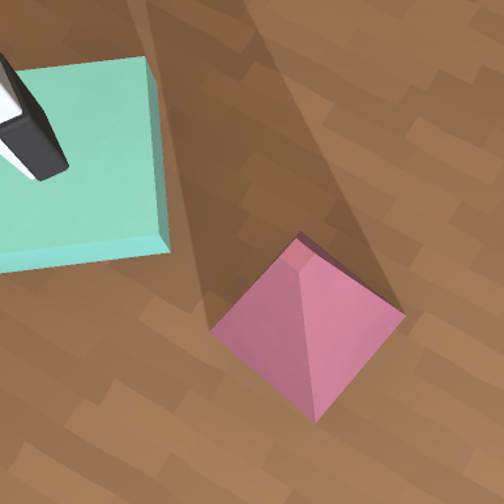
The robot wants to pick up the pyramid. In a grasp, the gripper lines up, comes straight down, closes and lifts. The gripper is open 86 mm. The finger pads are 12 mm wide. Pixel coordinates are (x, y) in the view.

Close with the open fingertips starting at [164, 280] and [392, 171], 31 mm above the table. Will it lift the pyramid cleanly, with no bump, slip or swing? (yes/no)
no
